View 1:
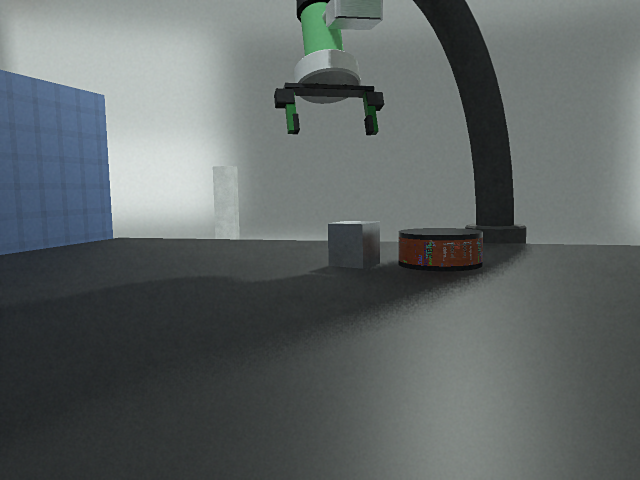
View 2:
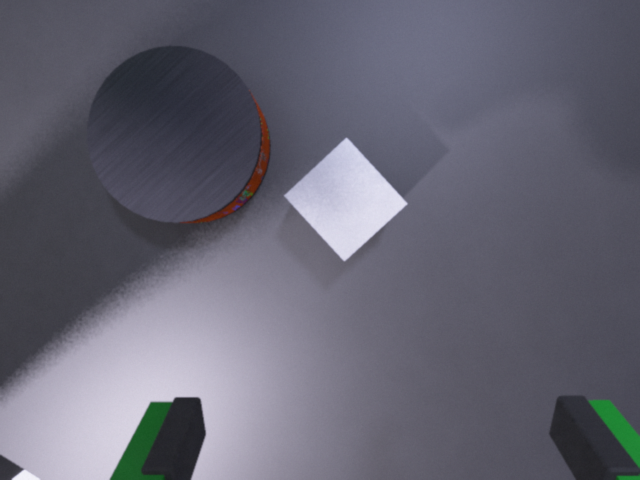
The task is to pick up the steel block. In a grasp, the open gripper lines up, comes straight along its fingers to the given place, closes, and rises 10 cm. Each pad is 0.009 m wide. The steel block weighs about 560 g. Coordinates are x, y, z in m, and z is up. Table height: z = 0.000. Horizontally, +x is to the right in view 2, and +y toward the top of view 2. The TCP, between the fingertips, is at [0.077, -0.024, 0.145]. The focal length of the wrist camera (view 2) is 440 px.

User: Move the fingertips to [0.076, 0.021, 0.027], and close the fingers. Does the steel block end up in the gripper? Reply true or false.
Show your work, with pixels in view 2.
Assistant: Open fingertips: [269, 226] and [433, 224]
Their height above the table: 0.027 m
Way in: clear.
The fingers overlap it by 0.021 m from their tips.
They meet a corner or a slope.
That's too steep for friction to hold.
Answer: false

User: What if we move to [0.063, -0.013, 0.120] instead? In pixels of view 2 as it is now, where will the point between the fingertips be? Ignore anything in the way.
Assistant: [320, 341]

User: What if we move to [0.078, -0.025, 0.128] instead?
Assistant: [374, 393]

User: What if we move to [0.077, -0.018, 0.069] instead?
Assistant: [357, 321]

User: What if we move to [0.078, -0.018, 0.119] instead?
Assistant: [372, 358]

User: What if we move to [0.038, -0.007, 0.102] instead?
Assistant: [248, 310]

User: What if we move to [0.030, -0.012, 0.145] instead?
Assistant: [180, 366]

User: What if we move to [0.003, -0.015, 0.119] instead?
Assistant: [120, 347]
